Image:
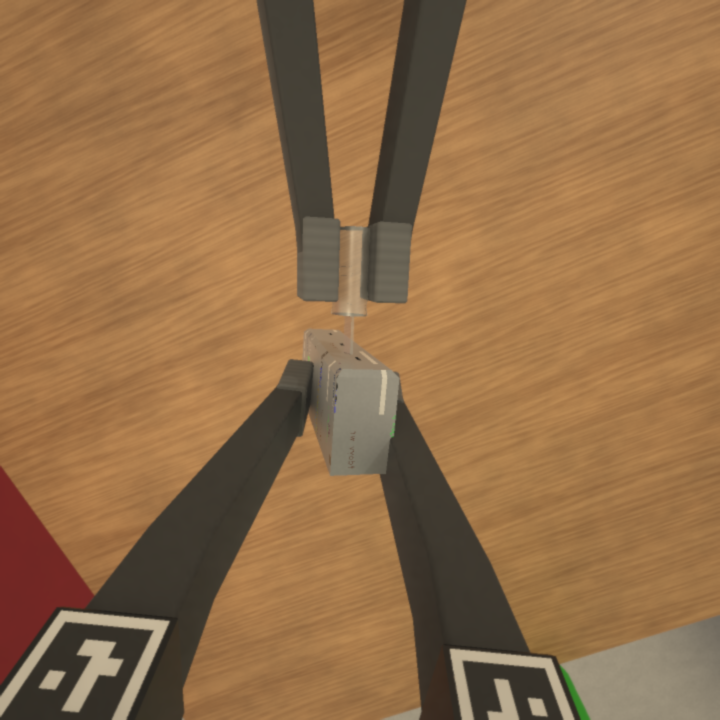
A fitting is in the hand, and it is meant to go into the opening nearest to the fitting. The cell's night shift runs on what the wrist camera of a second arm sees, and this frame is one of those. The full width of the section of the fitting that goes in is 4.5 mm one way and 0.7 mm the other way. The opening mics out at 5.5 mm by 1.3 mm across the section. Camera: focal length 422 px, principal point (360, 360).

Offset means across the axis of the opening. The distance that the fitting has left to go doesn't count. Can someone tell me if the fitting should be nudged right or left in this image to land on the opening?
It should be nudged right.
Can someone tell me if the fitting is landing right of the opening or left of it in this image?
It's landing left of it.
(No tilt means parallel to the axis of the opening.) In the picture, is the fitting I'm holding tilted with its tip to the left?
No
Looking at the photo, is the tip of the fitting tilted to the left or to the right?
To the right.
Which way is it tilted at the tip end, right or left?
right
